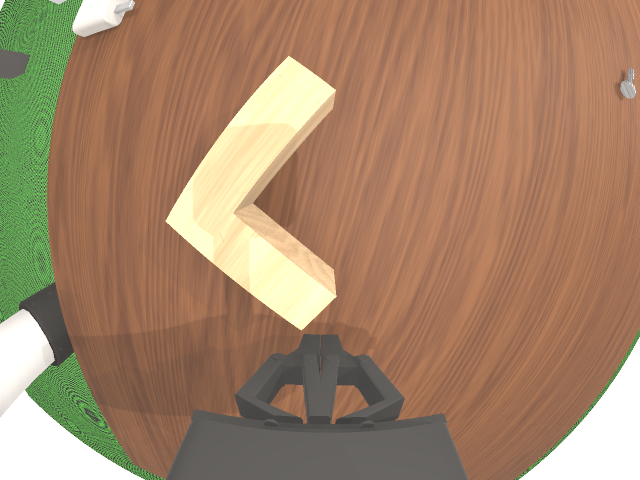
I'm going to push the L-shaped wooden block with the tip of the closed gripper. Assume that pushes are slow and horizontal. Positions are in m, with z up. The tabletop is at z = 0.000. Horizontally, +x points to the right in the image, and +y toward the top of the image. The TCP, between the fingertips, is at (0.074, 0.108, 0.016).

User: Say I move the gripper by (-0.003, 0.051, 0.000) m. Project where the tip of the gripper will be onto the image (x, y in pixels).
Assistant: (315, 259)

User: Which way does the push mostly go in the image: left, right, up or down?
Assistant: up

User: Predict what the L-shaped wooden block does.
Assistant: It slides, and turns counterclockwise by about 10° (seen from above).

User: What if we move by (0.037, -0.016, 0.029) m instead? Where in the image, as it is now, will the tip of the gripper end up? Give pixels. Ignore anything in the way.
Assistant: (391, 396)

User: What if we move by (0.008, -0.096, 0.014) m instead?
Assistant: (330, 447)
